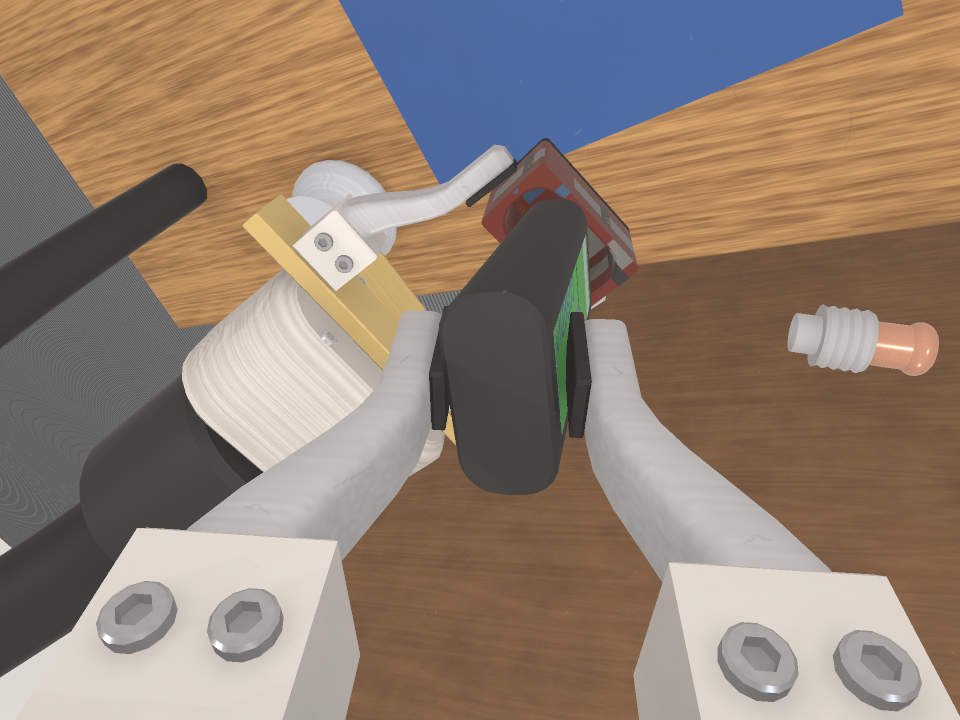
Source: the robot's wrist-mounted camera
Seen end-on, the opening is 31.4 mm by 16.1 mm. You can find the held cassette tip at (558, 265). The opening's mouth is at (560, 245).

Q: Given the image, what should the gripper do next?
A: Tilt the held cassette's tail end 6.1° to the right and 8.8° away from the viewer, pivoting on its tip. Turn it 36.5° anticlockwise, as seen from its tail end. Move the held cassette 2.9 mm away from the viewer. Then push it straight in.
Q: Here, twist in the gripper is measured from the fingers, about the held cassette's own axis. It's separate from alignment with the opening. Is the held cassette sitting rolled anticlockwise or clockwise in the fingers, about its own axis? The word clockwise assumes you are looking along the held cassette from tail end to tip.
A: anticlockwise
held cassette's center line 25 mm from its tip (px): (543, 300)
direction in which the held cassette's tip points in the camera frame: [0.22, -0.40, 0.89]
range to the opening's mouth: 15.9 cm
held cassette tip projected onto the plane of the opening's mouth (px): (558, 234)
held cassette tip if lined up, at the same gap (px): (559, 277)
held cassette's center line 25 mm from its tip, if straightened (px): (557, 319)
